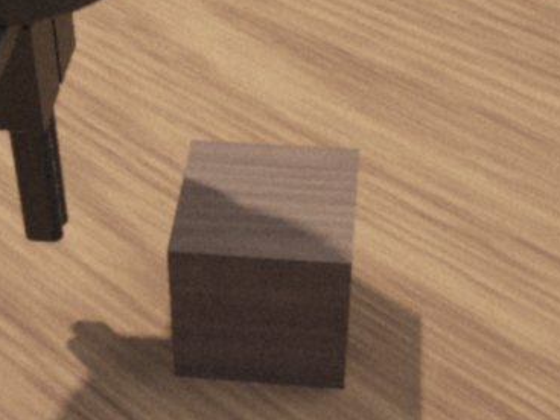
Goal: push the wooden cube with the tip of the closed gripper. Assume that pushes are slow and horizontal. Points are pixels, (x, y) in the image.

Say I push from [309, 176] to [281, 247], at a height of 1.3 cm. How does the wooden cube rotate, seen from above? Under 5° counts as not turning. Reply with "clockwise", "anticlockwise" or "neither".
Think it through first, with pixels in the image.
In the image, it goes mostly down.
The center of mass is at [266, 262]. Projected to the push's height, it's at [266, 285].
The push's line passes through the center of mass.
Pushing down, through the center of mass, slides it with almost no turn.
Answer: neither
